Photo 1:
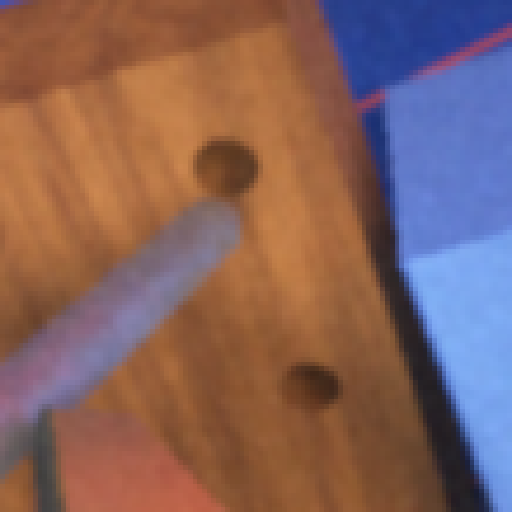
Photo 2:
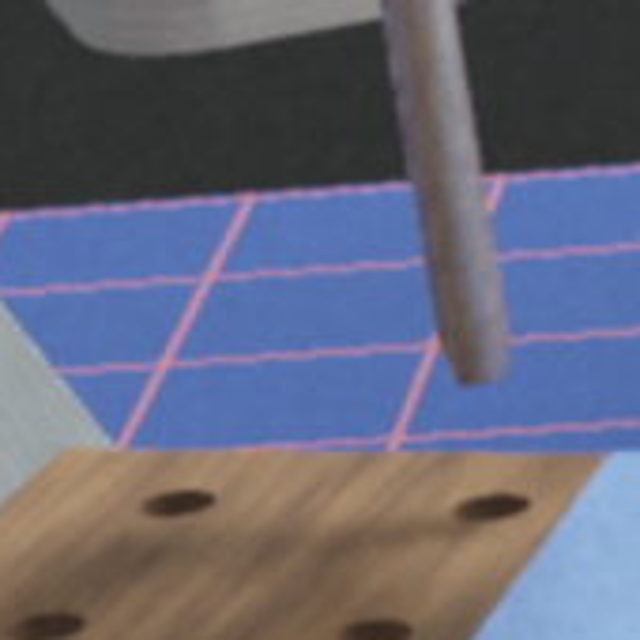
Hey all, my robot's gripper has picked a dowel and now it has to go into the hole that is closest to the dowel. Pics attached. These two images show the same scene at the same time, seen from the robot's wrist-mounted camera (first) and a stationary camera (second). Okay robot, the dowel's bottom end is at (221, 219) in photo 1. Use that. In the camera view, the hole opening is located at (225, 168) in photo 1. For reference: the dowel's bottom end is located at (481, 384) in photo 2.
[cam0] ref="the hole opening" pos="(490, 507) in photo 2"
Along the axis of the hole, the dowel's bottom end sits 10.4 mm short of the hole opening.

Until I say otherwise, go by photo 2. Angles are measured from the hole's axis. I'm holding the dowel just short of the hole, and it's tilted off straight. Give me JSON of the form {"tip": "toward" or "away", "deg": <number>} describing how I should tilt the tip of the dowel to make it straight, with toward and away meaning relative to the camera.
{"tip": "away", "deg": 21}
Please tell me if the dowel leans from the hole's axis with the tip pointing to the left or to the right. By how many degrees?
Right, 3°
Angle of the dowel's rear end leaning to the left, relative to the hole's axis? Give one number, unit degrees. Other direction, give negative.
3
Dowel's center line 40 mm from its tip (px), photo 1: (35, 389)
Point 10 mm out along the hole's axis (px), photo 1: (221, 222)
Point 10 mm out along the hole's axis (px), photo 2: (477, 391)
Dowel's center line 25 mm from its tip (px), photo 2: (428, 75)
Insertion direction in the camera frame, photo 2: [0.13, 0.90, 0.41]
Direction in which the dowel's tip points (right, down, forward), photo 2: [0.17, 0.98, 0.06]
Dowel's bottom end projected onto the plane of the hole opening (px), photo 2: (495, 505)
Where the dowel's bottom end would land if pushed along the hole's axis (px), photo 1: (226, 162)
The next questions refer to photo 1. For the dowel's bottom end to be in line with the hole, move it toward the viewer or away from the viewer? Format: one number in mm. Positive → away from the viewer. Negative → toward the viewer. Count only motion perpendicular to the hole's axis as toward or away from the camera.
0.6
